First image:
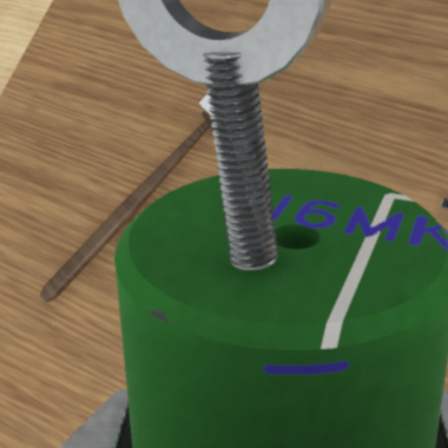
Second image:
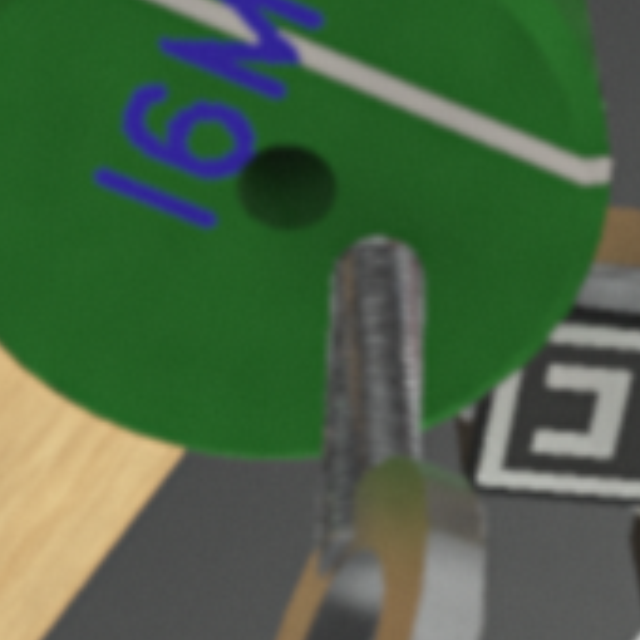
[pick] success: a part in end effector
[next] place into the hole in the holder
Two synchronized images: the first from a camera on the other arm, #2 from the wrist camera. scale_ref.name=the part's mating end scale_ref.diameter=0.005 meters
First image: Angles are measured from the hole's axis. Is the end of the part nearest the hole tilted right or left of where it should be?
right
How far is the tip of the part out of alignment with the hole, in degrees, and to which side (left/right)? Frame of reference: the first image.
6 degrees, right
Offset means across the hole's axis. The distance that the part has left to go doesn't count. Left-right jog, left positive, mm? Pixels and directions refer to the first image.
-4.3 mm
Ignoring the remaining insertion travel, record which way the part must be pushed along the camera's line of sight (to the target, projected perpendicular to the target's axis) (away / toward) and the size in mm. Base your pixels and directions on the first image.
Away, 5.7 mm
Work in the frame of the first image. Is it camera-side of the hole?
Yes.
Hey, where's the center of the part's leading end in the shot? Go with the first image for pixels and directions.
[254, 259]
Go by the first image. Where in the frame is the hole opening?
[295, 236]
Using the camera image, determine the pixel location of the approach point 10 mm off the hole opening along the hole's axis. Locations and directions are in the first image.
[297, 152]
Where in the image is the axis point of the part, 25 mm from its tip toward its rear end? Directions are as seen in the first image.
[223, 13]
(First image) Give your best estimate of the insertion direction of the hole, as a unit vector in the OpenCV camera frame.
[-0.02, 0.90, 0.43]
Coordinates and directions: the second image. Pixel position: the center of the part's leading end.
[379, 270]
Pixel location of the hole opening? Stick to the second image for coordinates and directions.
[286, 187]
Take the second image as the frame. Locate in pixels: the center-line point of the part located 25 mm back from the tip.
[363, 618]
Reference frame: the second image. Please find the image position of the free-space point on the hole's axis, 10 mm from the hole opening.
[277, 291]
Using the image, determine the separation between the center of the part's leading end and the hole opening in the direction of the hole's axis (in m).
0.0004 m
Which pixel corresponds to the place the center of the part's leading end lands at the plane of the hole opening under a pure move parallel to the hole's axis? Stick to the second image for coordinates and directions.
[379, 266]
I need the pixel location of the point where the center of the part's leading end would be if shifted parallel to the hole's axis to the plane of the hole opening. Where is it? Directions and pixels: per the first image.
[254, 262]
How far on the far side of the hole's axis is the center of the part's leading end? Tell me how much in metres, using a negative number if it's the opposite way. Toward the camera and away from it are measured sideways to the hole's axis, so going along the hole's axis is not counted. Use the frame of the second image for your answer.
0.0048
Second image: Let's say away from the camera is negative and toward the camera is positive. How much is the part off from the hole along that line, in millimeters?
-4.8 mm
